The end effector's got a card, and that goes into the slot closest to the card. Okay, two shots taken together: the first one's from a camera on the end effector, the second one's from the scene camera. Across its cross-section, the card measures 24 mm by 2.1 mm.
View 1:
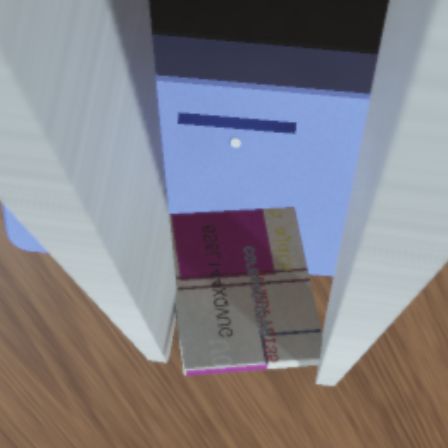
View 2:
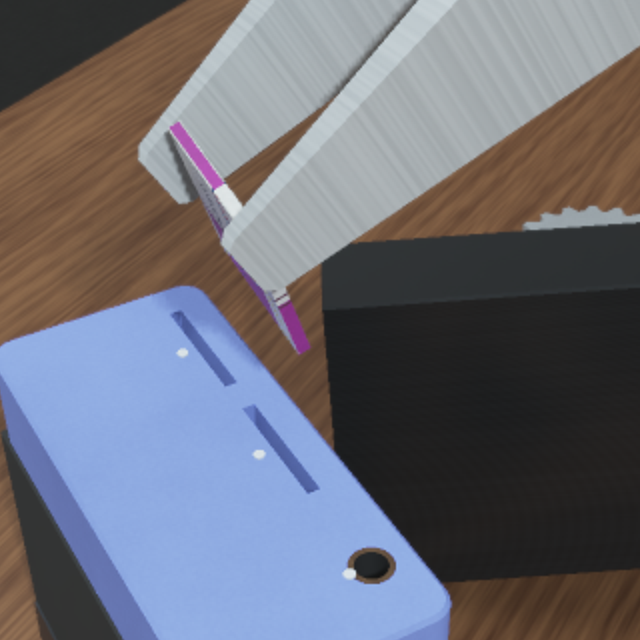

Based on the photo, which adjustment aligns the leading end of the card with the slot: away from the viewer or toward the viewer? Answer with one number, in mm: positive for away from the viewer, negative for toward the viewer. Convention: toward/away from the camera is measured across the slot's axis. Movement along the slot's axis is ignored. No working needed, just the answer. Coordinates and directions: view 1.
-1.3
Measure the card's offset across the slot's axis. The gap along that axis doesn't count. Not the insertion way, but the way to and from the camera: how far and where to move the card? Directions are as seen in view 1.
1.3 mm closer to the camera
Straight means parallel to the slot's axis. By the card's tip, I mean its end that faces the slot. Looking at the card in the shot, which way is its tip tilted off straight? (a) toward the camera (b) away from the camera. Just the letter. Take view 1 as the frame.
a
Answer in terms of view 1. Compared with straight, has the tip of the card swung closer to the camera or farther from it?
closer
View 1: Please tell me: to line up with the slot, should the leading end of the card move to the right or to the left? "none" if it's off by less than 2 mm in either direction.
none
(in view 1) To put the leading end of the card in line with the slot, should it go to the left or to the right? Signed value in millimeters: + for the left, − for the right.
0.2
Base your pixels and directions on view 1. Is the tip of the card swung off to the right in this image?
No.
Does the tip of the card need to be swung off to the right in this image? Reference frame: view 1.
Yes.
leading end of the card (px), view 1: [228, 213]
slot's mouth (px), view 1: [236, 123]
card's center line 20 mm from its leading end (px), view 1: [245, 306]
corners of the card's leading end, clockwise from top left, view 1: [162, 213], [294, 205], [292, 213], [162, 221]
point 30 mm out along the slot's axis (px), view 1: [229, 199]
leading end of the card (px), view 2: [267, 298]
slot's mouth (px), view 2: [280, 447]
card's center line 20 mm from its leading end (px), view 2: [234, 226]
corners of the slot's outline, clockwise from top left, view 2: [242, 408], [254, 404], [320, 488], [307, 493]
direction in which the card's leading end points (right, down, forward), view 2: [0.18, 0.47, 0.87]
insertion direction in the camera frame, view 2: [-0.01, 0.76, 0.65]
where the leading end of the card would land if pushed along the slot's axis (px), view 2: [273, 450]
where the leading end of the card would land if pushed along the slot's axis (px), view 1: [237, 129]
